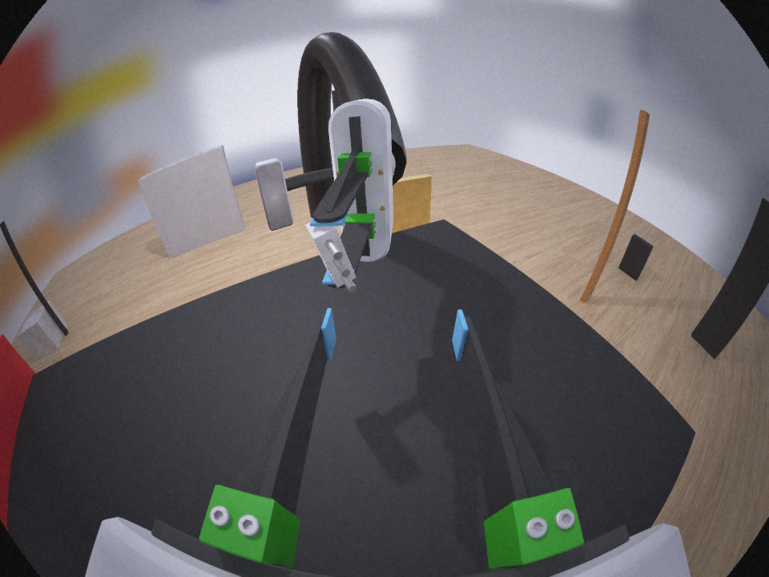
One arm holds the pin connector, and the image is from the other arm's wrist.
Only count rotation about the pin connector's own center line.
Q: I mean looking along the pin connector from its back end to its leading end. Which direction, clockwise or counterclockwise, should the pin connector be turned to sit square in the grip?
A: counterclockwise
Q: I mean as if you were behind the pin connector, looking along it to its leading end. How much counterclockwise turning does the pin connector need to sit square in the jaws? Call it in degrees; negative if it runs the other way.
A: 12
